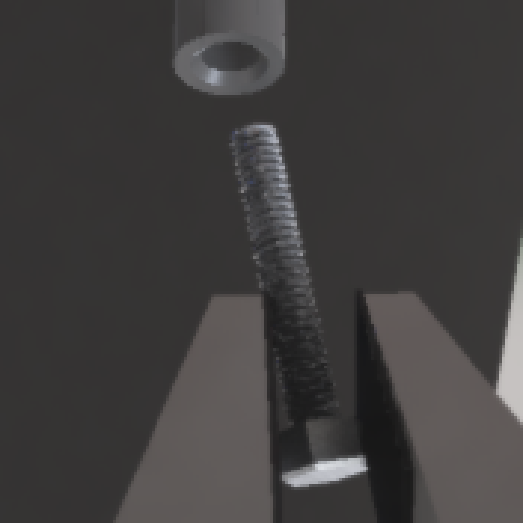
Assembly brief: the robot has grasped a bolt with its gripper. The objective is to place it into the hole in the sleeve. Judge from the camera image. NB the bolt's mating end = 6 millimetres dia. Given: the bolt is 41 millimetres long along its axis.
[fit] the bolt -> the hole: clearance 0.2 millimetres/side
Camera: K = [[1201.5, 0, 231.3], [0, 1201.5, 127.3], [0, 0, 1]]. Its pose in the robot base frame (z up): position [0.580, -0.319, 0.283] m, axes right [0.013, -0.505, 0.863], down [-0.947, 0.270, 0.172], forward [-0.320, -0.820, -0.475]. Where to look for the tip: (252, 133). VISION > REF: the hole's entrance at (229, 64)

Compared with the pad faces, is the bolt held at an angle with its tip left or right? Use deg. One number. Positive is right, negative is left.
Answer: -10
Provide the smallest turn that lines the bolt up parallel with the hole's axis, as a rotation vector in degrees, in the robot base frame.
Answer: [-8, -3, -8]
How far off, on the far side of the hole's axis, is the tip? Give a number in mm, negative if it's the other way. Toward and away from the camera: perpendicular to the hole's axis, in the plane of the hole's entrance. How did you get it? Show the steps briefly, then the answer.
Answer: Tip at (252, 133), hole at (229, 64)
Gap along the axis ≈ 1.9 mm
Pushed straight in, it lands at (252, 120)
Its miss has a component of 56.1 px farther from the camera
Scale that way ≈ 4.65 px/mm
Offset = 56.1 / 4.65 = 12.1 mm
So: +12.1
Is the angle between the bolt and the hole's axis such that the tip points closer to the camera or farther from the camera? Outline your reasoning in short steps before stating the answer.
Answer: If it were straight, the bolt would be seen about 59° from end-on
It's seen about 65° from end-on
Its back end leans 65 - 59 = 6° farther from the camera, so its tip points closer to the camera
So: Closer
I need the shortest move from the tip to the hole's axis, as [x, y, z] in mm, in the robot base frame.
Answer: [9.2, 8.1, 1.4]
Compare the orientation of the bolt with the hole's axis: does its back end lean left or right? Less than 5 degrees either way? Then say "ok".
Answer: Right
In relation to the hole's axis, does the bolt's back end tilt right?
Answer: Yes
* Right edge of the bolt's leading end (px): (275, 129)
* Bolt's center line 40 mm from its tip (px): (324, 465)
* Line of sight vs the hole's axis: 55 degrees
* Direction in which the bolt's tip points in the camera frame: [-0.18, -0.88, 0.44]
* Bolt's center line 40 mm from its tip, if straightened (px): (259, 463)
